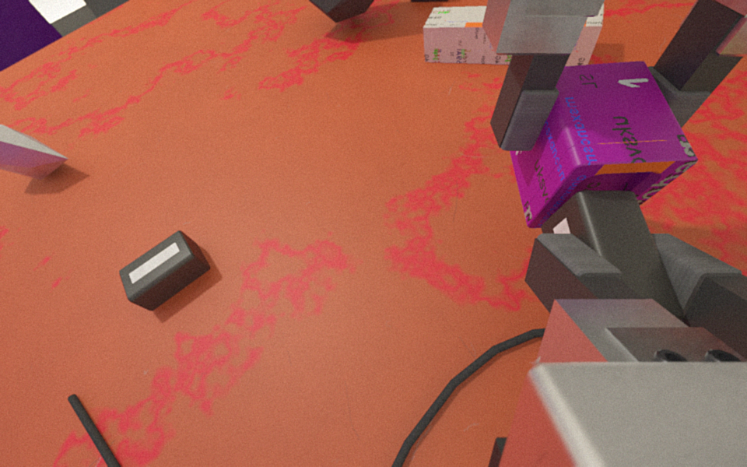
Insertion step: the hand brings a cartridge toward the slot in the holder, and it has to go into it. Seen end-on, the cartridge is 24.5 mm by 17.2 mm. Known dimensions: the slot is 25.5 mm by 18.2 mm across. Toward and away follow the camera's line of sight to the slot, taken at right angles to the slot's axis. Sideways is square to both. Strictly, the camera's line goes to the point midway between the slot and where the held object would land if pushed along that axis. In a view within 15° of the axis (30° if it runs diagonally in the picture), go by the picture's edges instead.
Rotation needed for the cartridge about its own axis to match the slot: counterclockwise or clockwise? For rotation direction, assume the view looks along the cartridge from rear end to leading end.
counterclockwise
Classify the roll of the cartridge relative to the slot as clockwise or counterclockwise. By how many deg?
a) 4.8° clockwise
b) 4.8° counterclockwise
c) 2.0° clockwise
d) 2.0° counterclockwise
a
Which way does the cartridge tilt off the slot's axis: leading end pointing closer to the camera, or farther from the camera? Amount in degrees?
farther, 0.6°
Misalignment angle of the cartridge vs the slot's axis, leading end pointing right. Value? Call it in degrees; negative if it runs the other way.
0.5
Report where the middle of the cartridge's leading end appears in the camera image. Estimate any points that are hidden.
[582, 210]
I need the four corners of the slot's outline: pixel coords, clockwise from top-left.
[589, 178], [658, 174], [605, 218], [551, 220]
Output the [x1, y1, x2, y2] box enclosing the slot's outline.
[551, 174, 658, 220]
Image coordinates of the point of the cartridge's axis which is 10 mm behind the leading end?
[591, 238]
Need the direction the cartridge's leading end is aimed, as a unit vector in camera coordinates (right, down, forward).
[0.01, -0.90, 0.43]
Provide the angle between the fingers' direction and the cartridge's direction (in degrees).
38.9°
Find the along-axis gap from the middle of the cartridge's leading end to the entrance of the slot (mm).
2.0 mm
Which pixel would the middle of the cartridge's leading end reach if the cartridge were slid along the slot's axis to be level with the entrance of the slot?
[580, 204]
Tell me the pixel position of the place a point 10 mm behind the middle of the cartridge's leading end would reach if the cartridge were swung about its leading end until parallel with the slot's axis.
[591, 238]
